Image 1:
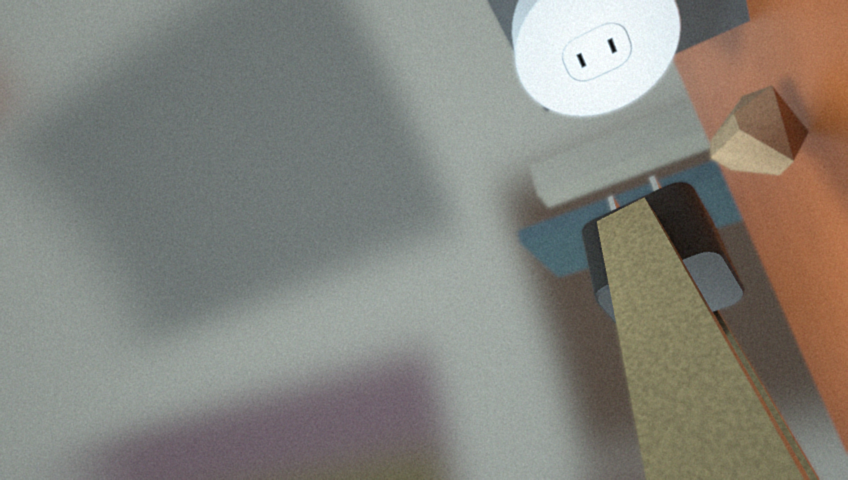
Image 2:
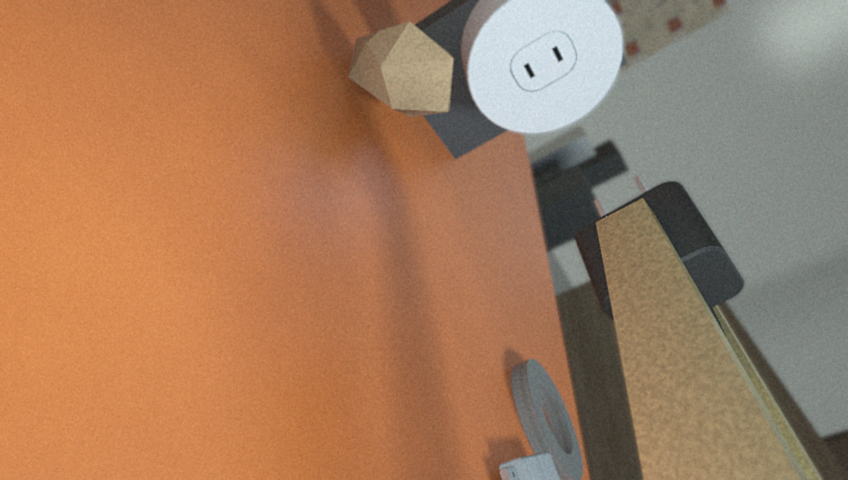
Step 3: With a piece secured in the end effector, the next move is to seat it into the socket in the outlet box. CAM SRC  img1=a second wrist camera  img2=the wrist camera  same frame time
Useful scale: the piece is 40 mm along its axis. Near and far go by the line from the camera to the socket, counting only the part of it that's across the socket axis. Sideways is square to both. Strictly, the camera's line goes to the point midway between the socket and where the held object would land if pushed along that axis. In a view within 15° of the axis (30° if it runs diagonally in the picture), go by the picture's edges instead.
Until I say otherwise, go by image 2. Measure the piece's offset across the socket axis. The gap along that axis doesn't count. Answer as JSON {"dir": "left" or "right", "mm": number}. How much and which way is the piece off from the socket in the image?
{"dir": "right", "mm": 1.9}
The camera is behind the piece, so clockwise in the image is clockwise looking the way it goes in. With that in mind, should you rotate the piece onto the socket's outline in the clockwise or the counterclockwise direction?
Rotate it in the clockwise direction.
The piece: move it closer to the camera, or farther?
Closer
